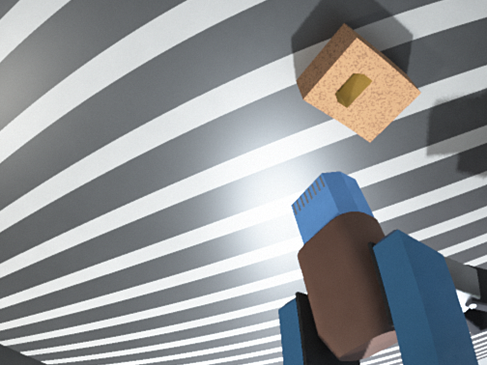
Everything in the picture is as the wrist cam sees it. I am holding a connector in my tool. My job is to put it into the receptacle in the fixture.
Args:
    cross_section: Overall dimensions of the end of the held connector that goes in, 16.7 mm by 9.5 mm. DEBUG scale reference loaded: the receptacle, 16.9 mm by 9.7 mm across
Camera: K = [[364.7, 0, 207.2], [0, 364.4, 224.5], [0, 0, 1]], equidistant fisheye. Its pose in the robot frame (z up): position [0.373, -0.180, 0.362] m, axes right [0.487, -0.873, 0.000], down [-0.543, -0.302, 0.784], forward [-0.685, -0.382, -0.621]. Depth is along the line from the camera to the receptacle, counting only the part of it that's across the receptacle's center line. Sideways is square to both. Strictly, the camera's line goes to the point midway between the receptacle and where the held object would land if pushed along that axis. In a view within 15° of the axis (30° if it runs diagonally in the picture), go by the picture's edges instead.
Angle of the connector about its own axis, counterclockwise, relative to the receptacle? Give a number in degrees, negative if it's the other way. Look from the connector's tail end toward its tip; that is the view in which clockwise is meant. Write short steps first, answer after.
Across its tip, its midline runs from (298, 215) to (342, 171)
Matched to the receptacle, that would run from (298, 215) to (342, 171)
So it's rolled about 0°
Answer: 0
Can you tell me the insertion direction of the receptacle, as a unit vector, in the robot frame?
[0.00, 0.00, -1.00]
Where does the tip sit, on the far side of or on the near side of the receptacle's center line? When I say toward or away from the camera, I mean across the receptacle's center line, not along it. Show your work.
Tip at (319, 194), receptacle at (352, 89)
Gap along the axis ≈ 69.1 mm
Pushed straight in, it lands at (278, 63)
Its miss has a component of 53.8 px to the near side
Scale that way ≈ 2.13 px/mm
Offset = 53.8 / 2.13 = 25.3 mm
Answer: Near side
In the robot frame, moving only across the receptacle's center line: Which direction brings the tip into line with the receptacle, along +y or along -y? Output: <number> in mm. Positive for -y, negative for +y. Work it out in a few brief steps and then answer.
Move right ≈ 22.2 mm, along [0.88, -0.47, 0.00]
Move to the far side ≈ 25.2 mm, along [-0.47, -0.88, 0.00]
y: 22.2 × -0.47 + 25.2 × -0.88 = -32.6 mm
Answer: 32.6
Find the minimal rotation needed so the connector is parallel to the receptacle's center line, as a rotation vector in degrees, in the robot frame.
[-5, -4, 0]
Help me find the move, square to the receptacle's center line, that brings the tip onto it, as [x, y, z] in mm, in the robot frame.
[7.8, -32.7, 0.0]
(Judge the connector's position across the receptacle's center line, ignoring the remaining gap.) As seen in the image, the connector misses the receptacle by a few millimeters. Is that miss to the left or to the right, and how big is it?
To the left, 22.2 mm
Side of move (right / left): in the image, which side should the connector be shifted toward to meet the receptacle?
Right
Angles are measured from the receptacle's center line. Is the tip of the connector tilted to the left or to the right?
The tip is tilted to the left.
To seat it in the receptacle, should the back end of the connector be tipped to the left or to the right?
left
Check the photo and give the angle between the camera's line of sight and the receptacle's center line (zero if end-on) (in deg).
36 degrees
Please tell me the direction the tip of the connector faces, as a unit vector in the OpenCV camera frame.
[-0.10, -0.77, 0.63]
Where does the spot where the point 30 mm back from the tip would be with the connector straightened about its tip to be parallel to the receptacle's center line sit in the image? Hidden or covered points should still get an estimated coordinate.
(346, 308)
